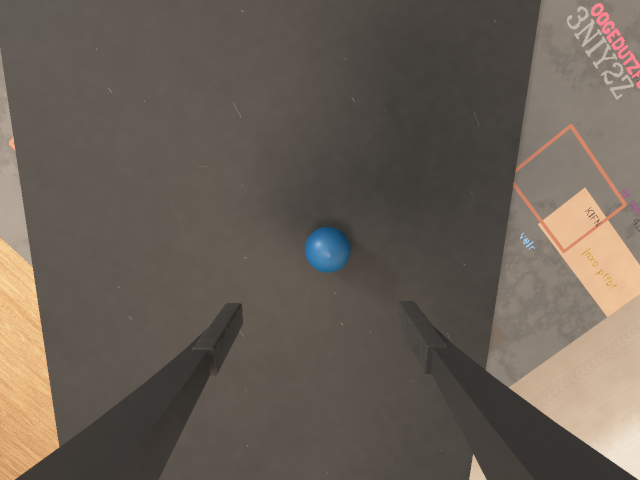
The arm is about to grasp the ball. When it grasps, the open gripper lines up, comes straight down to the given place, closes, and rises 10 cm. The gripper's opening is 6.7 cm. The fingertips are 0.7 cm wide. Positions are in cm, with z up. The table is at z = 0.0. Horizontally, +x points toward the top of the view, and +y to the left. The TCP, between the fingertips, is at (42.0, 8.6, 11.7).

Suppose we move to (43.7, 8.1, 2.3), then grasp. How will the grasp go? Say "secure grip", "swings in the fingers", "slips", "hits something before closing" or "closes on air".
slips

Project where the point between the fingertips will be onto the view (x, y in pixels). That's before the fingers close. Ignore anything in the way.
(326, 235)

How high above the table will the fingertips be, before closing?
2.3 cm

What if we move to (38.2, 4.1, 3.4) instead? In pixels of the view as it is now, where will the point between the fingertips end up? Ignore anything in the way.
(383, 314)

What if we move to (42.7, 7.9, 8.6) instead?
(334, 275)
